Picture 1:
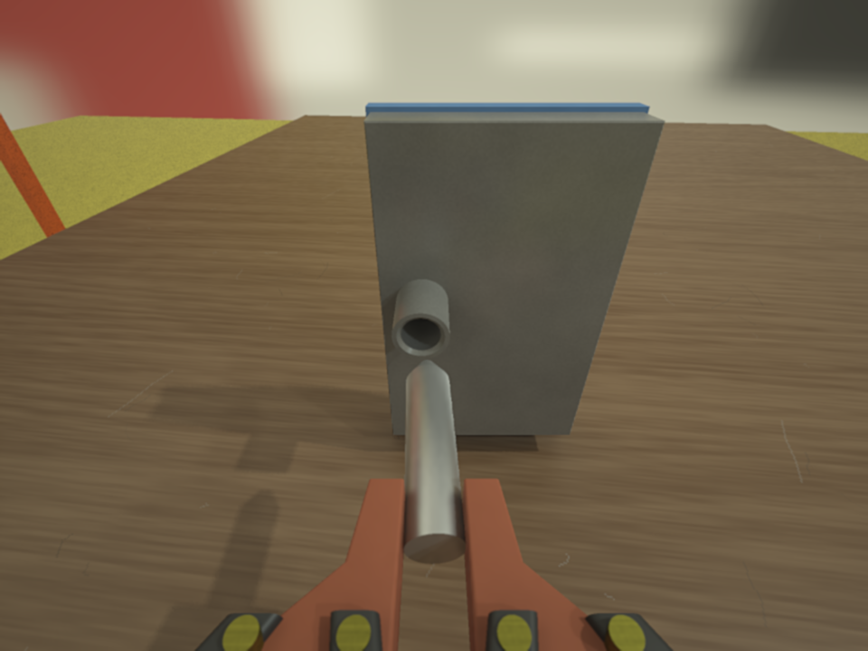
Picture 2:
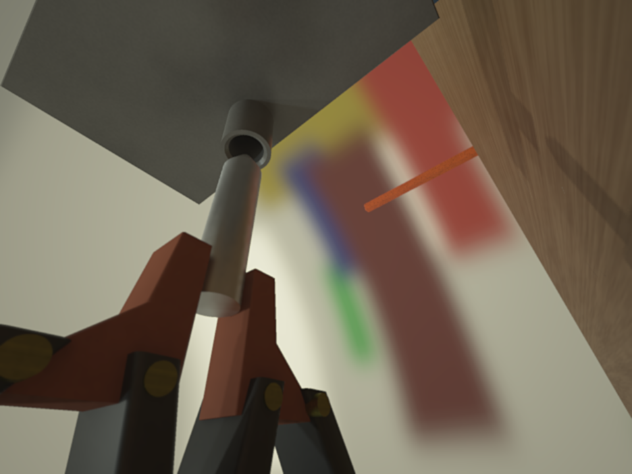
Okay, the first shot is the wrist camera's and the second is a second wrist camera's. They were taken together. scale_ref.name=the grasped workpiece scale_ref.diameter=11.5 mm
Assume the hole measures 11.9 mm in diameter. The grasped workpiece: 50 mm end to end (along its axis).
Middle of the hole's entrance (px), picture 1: [420, 337]
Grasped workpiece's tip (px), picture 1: [426, 364]
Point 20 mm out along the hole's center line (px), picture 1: [418, 386]
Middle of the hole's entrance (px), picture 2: [246, 152]
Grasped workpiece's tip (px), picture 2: [245, 159]
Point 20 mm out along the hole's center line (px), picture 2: [239, 193]
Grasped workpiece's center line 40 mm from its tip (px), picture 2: [221, 265]
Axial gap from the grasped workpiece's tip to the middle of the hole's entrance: 8 mm
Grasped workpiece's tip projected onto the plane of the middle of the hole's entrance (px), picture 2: [248, 143]
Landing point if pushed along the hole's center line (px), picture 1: [427, 346]

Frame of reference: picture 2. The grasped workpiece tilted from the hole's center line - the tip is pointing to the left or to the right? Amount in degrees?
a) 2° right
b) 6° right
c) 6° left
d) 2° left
a

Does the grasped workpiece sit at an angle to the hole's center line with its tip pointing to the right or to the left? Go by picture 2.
Right

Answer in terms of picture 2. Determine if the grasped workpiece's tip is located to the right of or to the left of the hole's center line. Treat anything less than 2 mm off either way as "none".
none

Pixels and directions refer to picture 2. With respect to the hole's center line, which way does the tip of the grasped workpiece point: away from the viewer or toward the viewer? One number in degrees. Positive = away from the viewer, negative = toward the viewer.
+1

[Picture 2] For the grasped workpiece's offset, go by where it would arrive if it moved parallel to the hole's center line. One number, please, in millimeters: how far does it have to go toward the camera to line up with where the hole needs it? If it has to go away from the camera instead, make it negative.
-4 mm

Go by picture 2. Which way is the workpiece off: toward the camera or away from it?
Toward the camera, 4 mm.
